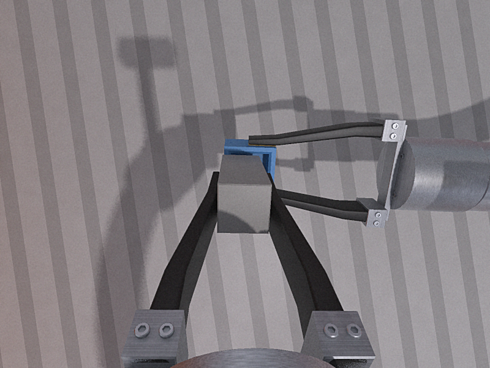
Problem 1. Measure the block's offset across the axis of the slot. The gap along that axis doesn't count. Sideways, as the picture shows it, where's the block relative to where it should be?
Too far left
